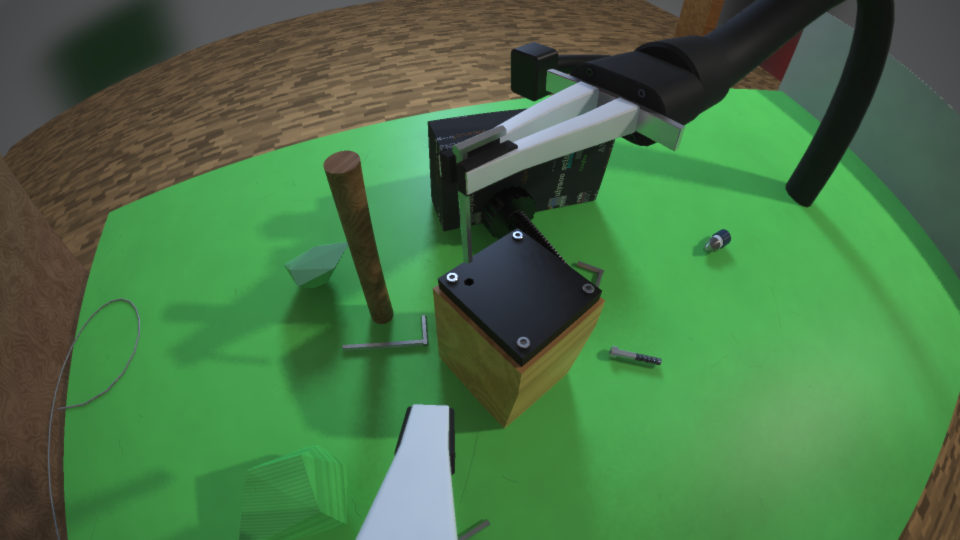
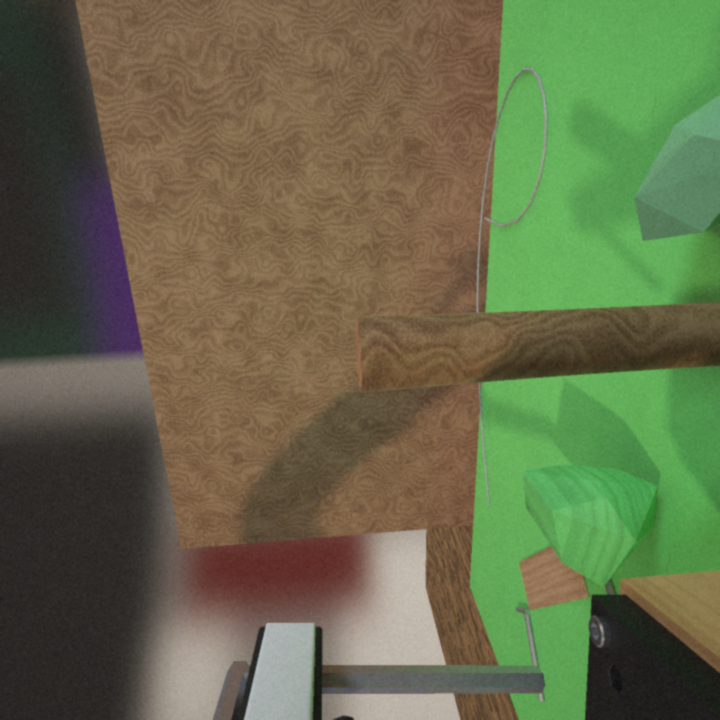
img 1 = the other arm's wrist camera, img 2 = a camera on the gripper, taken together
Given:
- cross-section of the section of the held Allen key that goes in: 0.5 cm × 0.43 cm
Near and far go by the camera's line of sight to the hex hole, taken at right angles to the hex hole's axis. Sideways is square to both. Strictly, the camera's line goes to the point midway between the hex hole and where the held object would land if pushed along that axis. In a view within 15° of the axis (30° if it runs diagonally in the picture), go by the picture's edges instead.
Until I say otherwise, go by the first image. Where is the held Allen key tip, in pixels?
(467, 260)
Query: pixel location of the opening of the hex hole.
(468, 281)
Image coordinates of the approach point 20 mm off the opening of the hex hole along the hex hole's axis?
(467, 255)
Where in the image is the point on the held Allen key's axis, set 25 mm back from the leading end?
(465, 221)
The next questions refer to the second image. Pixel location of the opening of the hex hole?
(615, 678)
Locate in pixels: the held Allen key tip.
(540, 679)
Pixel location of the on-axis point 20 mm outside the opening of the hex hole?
(522, 679)
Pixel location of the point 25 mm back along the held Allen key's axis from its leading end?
(421, 679)
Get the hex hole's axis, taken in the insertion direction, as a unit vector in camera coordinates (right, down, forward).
[1.00, 0.04, 0.07]
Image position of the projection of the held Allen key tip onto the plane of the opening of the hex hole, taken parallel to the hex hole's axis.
(615, 678)
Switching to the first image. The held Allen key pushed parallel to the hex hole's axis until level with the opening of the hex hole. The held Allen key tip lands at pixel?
(469, 281)
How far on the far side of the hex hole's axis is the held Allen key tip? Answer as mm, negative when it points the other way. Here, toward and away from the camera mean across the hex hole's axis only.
0.0
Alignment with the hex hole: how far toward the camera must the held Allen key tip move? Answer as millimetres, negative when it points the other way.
0.0
